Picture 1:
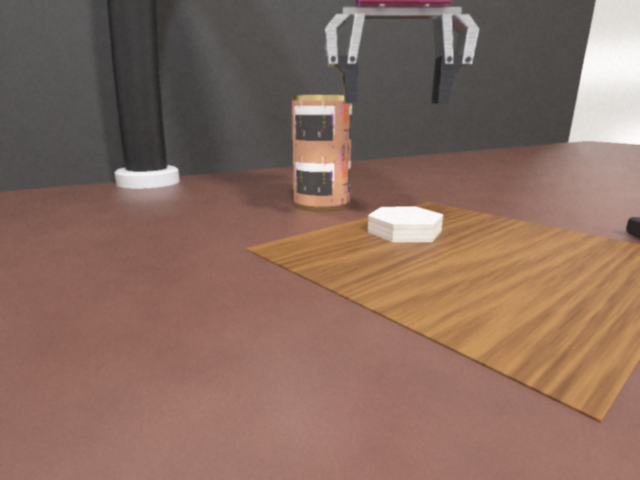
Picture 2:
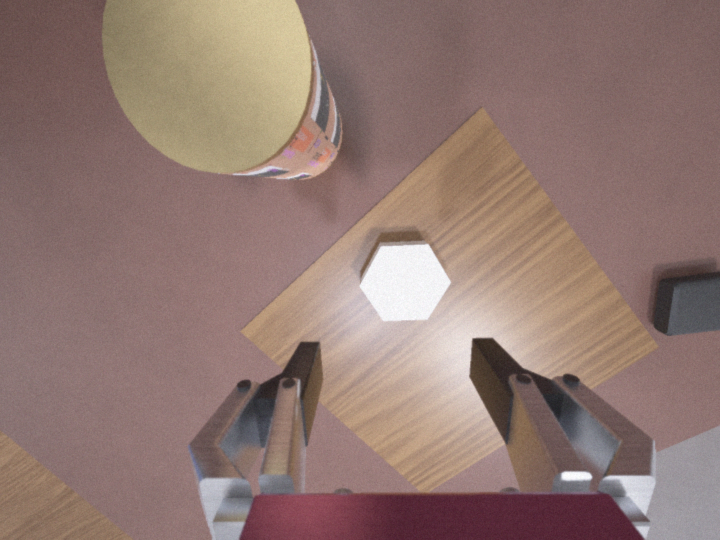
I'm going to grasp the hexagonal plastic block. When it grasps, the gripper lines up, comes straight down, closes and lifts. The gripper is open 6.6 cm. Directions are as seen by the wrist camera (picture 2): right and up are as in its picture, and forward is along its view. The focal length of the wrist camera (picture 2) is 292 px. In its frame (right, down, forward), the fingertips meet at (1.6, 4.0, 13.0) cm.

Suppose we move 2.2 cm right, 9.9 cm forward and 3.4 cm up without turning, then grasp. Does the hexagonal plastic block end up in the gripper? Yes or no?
No

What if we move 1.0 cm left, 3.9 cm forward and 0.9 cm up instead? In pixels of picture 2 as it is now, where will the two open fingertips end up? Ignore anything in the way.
(313, 325) and (427, 322)

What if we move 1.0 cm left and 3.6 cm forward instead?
(312, 341) and (428, 339)

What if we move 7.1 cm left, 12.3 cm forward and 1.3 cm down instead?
(258, 332) and (334, 330)
